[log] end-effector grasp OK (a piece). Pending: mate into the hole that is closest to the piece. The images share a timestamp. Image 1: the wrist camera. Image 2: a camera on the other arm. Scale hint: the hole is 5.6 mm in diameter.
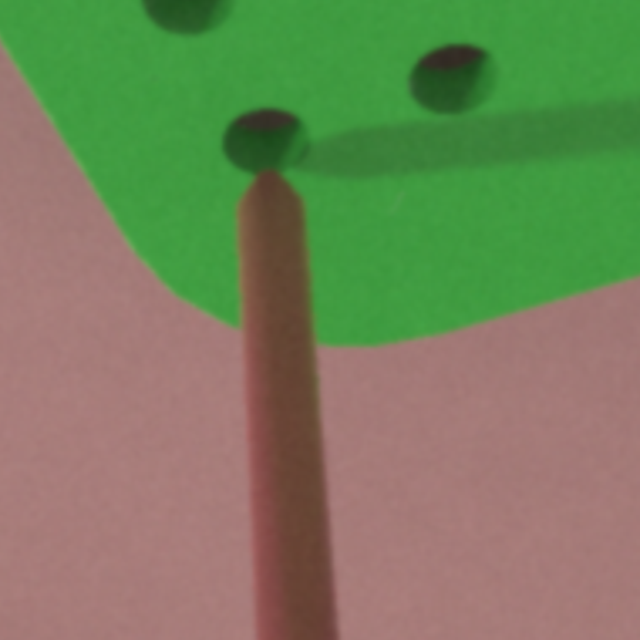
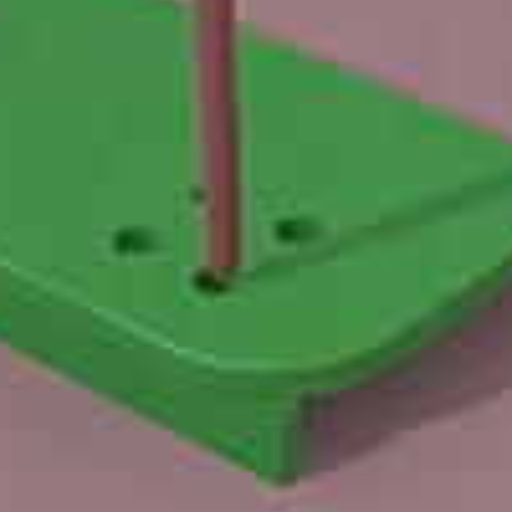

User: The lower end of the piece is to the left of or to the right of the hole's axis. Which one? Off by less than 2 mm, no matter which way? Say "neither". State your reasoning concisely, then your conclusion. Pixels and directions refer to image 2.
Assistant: Leading end at (225, 274), hole at (218, 279)
Gap along the axis ≈ 1.7 mm
Pushed straight in, it lands at (226, 287)
Its miss has a component of 7.5 px to the right
Scale that way ≈ 9.56 px/mm
Offset = 7.5 / 9.56 = 0.8 mm
So: neither

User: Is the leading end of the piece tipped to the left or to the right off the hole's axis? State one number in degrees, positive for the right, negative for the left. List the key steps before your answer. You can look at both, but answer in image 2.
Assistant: Leading end at (225, 274)
30 mm back along its center line: (215, 35)
If it were straight, that would be at (215, 35)
The difference has a component of 0.0 px to the right
At about 10.1 px/mm, that's 0.0 / 10.1 = 0.0 mm
Its tail end leans asin(0.0 / 30) = 0° that way
So: 0

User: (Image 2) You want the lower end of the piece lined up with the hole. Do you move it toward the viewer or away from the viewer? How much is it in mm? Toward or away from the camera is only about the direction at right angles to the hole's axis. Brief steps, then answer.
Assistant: Image 2: leading end at (225, 274), hole at (218, 279)
Image 1: leading end at (269, 181), hole at (266, 142)
Let g be the gap along the axis, d the offset away from image 2's camera, and s the offset to the right in image 2
s ≈ 0.8 mm
In image 2 it looks 0.5 mm out along the axis: 0.82 g + 0.57 d = 0.5
In image 1 it looks 2.5 mm out along the axis: 0.66 g - 0.68 d + 0.32 s = 2.5
Solving: g = 1.7 mm, d = -1.6 mm
So: 1.6 mm away
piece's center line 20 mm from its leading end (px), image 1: (284, 424)
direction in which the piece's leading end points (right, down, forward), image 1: [0.00, -0.73, 0.68]
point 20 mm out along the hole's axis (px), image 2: (211, 124)
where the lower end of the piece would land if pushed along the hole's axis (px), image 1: (268, 163)
